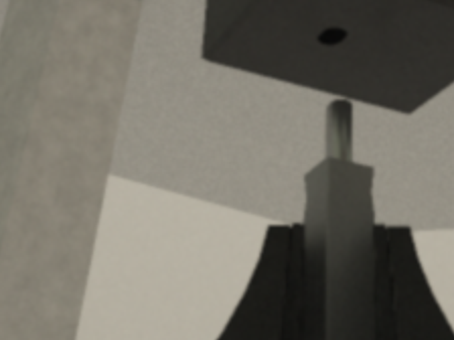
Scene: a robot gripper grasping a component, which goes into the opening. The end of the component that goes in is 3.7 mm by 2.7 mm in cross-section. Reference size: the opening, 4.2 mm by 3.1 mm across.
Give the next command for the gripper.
Shift the component 0.7 mm left and 2.1 mm closer to the camera. Then push it straight in.

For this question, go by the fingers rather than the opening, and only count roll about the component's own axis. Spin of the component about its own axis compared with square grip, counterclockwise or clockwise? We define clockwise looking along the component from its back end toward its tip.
Clockwise

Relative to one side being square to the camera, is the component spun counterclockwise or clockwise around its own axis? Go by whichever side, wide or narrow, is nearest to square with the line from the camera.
Clockwise
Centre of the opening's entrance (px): [332, 36]
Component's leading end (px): [339, 106]
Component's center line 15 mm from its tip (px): [338, 230]
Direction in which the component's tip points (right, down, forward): [0.02, -0.82, 0.57]
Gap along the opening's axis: 8.2 mm
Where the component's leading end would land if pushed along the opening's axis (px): [338, 45]
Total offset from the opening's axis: 2.2 mm
